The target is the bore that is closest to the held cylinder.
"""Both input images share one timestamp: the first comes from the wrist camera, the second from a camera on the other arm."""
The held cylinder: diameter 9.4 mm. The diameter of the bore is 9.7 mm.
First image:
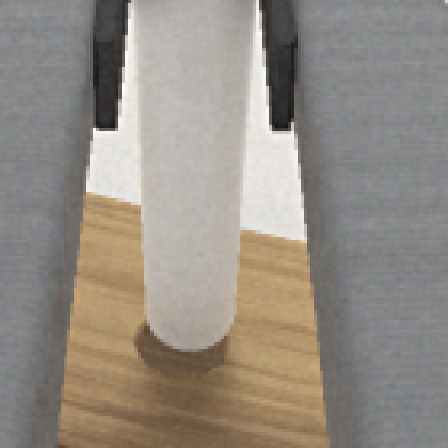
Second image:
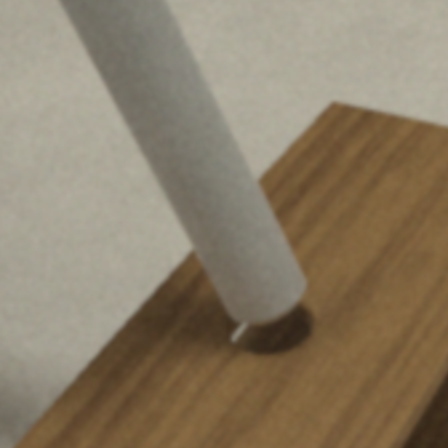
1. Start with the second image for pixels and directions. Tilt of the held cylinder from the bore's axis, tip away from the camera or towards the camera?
towards

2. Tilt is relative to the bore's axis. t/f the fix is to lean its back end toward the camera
true

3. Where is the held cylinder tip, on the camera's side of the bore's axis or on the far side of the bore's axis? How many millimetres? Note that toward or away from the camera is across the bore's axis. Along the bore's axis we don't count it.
camera's side, 0.9 mm

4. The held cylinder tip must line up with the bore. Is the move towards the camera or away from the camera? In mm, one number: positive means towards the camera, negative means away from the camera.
-0.9
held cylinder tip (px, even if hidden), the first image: (190, 315)
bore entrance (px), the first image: (181, 342)
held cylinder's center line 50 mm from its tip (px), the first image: (193, 44)
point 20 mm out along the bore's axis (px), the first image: (192, 207)
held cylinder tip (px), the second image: (271, 304)
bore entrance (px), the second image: (270, 323)
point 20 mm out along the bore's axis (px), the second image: (251, 180)
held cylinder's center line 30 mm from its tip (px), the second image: (152, 76)
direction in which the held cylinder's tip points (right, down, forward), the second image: [0.39, 0.72, 0.57]
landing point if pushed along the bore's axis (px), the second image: (274, 328)
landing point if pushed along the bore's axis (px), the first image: (188, 338)

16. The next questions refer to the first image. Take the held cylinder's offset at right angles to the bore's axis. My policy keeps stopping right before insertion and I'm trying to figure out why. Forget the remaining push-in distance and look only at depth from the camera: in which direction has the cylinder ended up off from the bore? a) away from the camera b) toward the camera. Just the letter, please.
a

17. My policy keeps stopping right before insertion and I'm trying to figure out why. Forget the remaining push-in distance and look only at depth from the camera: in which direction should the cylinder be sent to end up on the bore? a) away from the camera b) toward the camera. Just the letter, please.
b
